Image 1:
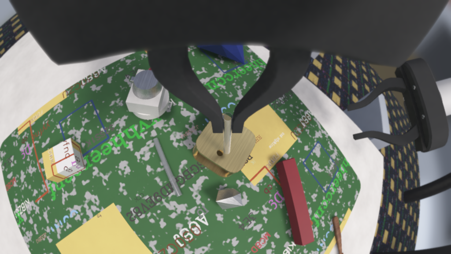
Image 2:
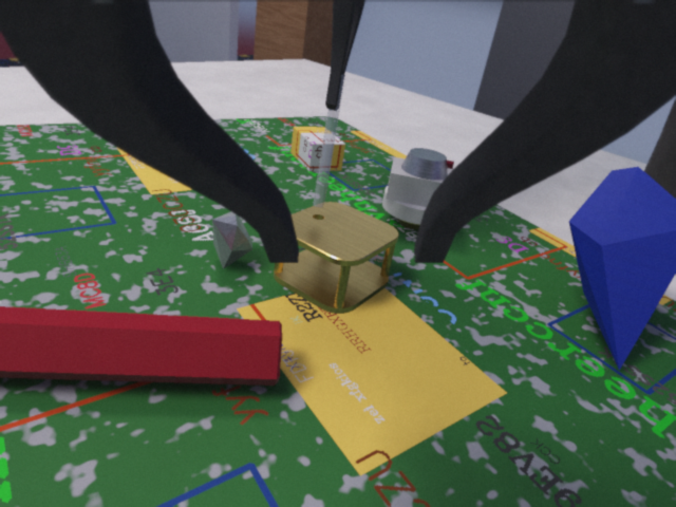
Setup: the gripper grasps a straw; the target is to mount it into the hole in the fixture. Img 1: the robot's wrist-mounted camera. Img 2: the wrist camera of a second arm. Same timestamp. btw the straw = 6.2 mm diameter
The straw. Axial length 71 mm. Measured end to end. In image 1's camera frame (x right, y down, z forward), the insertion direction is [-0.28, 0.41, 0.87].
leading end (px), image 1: [226, 151]
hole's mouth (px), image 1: [220, 152]
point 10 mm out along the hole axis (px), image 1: [222, 149]
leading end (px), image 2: [318, 206]
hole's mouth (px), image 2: [318, 217]
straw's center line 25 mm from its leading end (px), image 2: [325, 161]
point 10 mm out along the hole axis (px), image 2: [320, 201]
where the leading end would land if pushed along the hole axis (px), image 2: [316, 220]
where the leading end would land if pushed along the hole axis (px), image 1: [224, 153]

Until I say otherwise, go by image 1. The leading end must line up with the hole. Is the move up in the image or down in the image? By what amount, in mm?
0.4 mm up

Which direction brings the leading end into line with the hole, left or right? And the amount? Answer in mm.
4.7 mm left

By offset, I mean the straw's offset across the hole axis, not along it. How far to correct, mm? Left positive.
4.7 mm

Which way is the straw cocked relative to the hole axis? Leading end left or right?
right

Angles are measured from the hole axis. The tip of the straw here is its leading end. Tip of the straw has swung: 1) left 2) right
2

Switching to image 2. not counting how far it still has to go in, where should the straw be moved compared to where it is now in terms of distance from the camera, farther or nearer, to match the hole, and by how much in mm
farther, 4.6 mm

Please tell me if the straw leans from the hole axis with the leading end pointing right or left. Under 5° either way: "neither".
neither

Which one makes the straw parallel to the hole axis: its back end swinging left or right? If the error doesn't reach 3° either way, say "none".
none
